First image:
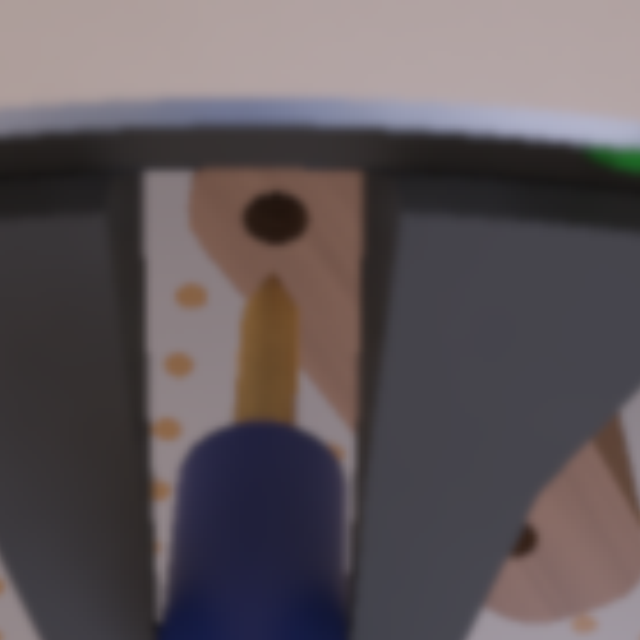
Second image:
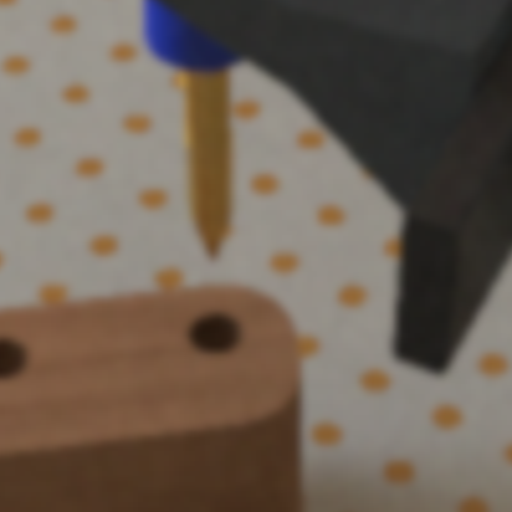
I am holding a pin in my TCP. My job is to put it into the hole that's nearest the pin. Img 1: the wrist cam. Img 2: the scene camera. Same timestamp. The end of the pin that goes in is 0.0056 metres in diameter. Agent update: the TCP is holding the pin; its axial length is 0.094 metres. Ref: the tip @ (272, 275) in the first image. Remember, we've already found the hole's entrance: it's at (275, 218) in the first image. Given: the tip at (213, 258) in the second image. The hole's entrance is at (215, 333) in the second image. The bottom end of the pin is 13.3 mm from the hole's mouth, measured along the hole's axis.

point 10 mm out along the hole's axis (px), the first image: (273, 260)
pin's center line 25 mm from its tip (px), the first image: (265, 408)
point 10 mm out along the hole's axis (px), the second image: (213, 277)
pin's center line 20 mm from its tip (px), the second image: (208, 139)
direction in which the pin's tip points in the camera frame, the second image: [0.00, 0.77, 0.64]
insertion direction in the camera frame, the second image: [0.00, 0.77, 0.64]
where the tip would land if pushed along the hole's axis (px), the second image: (216, 333)
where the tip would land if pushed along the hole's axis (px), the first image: (276, 218)
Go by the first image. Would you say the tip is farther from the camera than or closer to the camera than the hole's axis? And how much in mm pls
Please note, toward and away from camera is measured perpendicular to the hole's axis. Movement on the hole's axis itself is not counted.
0.1 mm closer
